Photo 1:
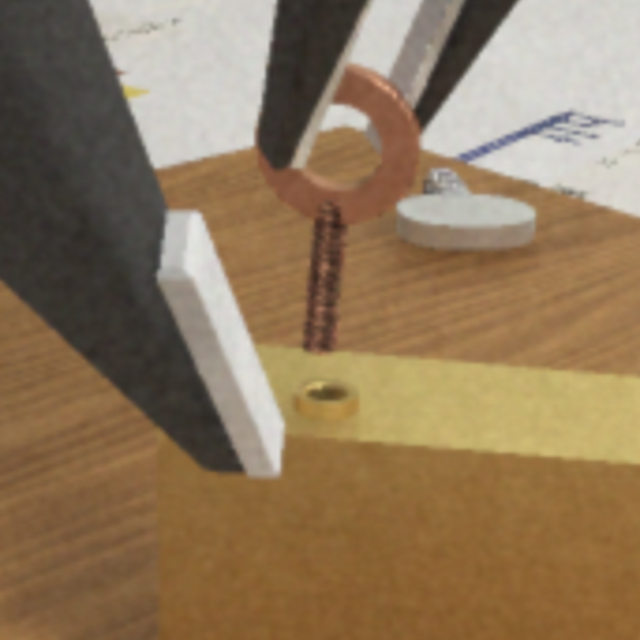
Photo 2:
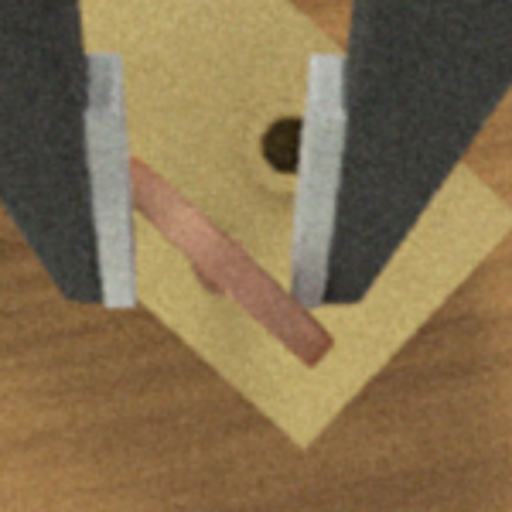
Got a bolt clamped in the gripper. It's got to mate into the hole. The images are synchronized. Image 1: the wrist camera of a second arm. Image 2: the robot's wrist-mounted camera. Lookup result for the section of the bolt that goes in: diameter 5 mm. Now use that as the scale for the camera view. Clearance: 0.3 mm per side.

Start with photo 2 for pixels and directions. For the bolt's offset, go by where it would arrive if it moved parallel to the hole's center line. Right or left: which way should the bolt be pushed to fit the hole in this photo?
It should be pushed to the right.

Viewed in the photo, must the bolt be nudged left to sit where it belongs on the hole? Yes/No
No

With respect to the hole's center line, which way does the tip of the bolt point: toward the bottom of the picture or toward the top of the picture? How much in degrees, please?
Down, 6°

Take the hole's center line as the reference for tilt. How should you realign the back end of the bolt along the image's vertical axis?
Tilt it down

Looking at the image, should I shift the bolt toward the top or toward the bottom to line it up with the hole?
Shift it toward the top of the image.

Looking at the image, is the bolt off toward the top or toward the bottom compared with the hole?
It's off toward the bottom of the image.
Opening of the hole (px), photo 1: (326, 391)
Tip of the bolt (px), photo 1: (318, 347)
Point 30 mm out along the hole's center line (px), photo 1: (332, 180)
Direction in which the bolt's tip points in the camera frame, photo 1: [-0.17, 0.85, 0.50]
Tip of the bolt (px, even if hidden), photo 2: (220, 269)
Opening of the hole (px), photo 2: (290, 146)
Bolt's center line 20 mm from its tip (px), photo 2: (220, 264)
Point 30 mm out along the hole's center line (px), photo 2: (306, 154)
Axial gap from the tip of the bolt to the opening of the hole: 1.1 mm
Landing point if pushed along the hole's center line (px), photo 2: (220, 268)
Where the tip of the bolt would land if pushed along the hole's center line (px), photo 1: (318, 354)
